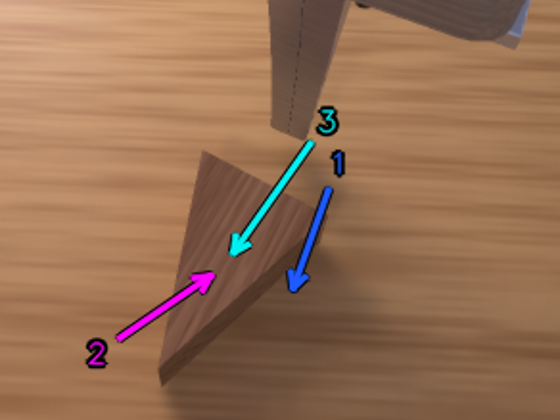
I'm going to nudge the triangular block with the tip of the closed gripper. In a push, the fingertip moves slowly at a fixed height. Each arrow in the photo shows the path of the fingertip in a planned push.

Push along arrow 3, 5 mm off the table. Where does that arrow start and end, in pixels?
From [310, 143] to [233, 252]

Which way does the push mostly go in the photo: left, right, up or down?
down

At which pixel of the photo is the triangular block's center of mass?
[231, 250]

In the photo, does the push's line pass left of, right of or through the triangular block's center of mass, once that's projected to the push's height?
Through it

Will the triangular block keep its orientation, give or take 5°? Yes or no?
Yes
